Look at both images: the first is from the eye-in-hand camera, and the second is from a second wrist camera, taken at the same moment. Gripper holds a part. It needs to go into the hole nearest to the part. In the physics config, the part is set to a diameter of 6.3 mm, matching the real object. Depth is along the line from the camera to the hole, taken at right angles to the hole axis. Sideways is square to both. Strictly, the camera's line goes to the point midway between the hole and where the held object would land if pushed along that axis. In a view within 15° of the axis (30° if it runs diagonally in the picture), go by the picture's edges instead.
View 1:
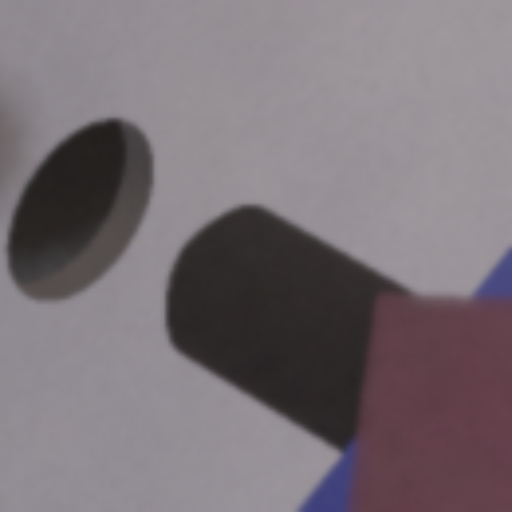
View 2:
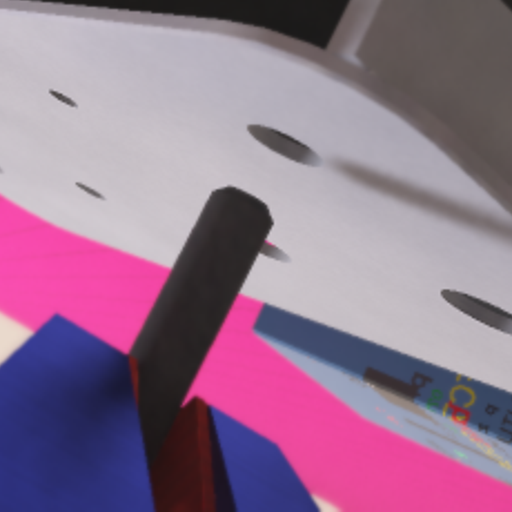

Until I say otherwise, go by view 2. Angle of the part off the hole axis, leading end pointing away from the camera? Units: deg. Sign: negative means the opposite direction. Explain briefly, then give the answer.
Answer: If it were straight, the part would be seen about 78° from end-on
It's seen about 80° from end-on
Its rear end leans 80 - 78 = 2° farther from the camera, so its leading end points closer to the camera
Answer: -2
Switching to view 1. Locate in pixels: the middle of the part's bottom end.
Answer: (204, 269)
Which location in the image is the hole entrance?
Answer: (82, 210)
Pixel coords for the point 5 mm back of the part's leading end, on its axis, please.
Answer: (298, 324)
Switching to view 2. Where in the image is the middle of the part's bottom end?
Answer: (247, 197)
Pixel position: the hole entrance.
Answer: (285, 145)
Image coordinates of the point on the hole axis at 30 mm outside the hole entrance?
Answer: (136, 446)
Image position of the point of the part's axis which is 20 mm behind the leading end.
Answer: (146, 395)
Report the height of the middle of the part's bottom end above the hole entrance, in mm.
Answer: 5.8 mm
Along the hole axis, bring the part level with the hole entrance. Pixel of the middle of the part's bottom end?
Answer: (274, 143)
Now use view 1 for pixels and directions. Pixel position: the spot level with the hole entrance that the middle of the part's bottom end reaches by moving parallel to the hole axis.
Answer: (104, 206)
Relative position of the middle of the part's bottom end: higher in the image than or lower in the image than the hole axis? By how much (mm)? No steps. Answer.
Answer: higher, 0.6 mm
